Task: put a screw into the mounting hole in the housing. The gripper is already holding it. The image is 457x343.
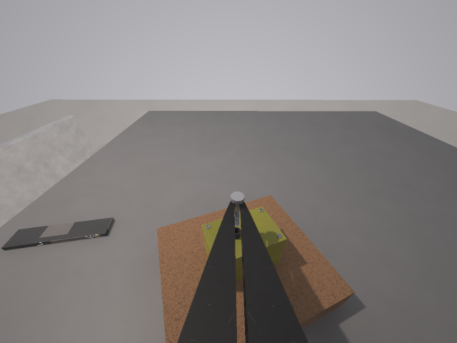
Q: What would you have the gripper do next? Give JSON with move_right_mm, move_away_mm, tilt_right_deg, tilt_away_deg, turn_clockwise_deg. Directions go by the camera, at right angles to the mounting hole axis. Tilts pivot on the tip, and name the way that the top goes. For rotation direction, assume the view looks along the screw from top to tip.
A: {"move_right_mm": 0.3, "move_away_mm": 0.2, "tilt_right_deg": 0, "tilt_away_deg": 0, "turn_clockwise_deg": 0}
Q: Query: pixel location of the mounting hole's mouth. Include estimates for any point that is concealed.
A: (236, 230)
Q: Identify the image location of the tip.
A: (236, 224)
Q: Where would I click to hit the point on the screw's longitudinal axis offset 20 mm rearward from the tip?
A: (237, 209)
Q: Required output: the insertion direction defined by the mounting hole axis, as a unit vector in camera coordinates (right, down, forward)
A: [0.00, 0.81, 0.59]
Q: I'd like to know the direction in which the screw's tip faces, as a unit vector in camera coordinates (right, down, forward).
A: [0.00, 0.81, 0.59]
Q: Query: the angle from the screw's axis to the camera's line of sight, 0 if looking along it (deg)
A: 39
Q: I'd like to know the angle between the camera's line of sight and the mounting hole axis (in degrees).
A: 37
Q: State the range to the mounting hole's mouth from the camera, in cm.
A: 18.4 cm
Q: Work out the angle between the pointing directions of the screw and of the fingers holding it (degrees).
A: 90
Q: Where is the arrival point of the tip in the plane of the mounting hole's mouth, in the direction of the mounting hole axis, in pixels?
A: (236, 230)
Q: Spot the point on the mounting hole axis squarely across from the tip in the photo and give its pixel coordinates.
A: (236, 224)
